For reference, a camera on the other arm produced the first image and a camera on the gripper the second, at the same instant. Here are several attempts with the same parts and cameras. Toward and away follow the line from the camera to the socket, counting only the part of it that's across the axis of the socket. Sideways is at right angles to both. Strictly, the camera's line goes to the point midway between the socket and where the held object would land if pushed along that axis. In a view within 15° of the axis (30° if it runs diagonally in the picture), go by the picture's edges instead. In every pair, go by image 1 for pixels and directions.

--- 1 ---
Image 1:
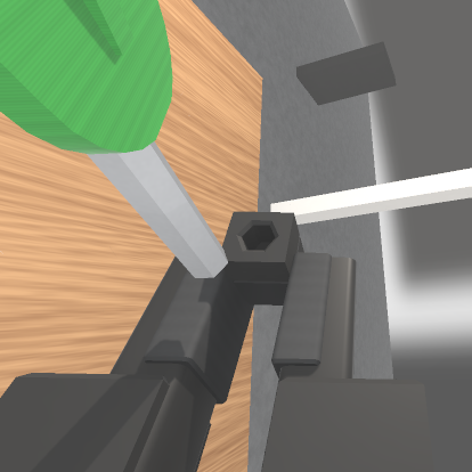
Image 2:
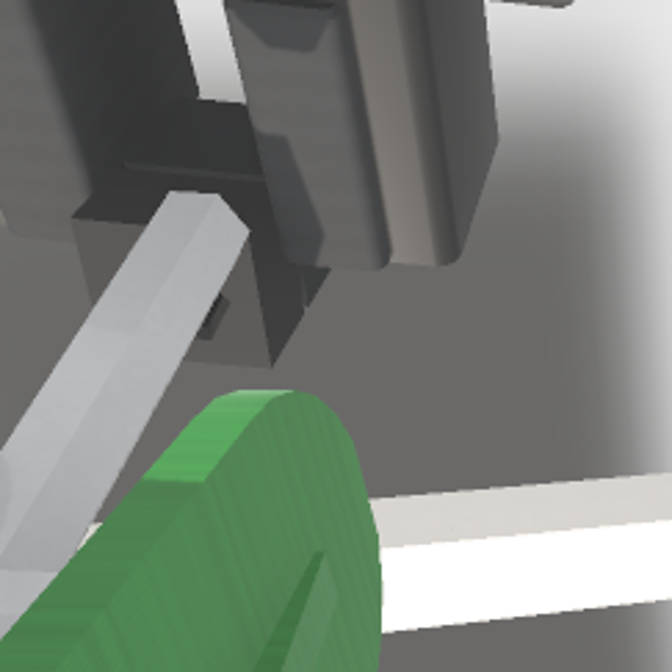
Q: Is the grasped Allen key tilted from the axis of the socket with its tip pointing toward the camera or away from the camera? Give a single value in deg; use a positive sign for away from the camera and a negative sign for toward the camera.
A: -4
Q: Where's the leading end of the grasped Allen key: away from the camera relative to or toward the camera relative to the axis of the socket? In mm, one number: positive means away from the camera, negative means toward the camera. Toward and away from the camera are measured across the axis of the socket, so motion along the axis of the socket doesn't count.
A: -4
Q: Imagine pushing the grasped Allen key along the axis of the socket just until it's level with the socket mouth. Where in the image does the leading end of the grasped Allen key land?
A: (219, 275)

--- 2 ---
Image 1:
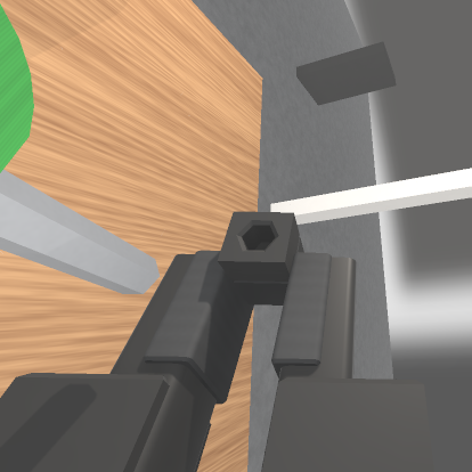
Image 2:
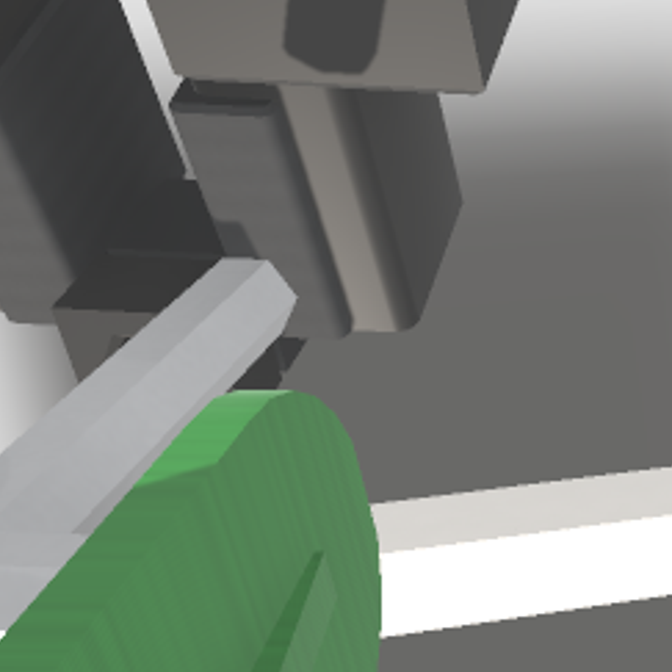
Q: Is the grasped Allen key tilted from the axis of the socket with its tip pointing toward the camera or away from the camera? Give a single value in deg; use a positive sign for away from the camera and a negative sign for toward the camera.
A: 6
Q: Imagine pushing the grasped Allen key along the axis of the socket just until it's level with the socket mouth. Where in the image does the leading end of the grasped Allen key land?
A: (162, 294)

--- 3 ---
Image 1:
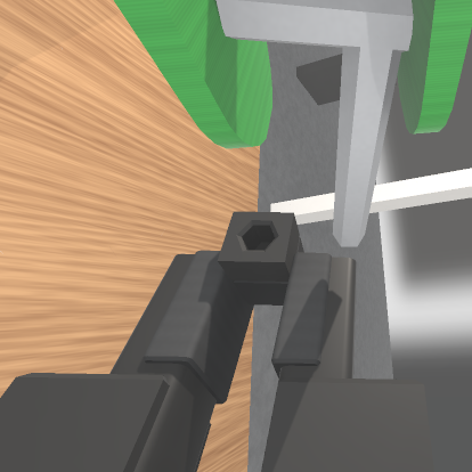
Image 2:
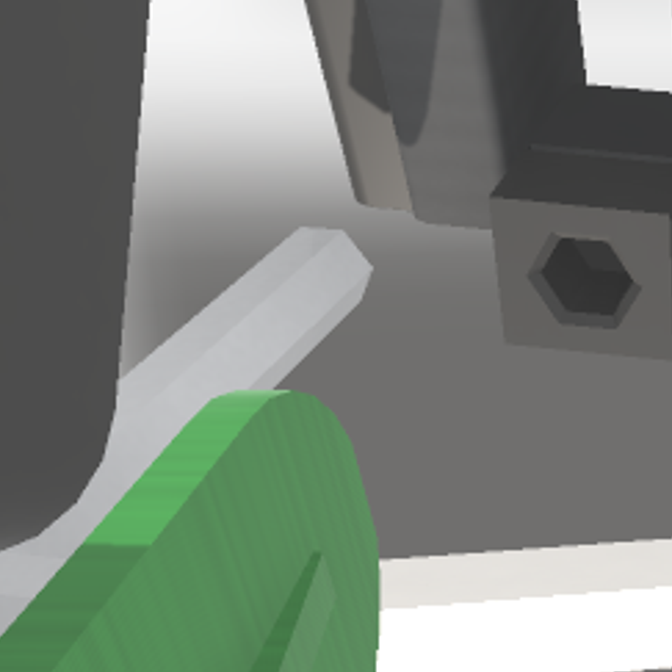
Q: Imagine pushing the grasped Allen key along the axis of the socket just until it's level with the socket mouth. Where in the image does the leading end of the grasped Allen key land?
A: (348, 236)
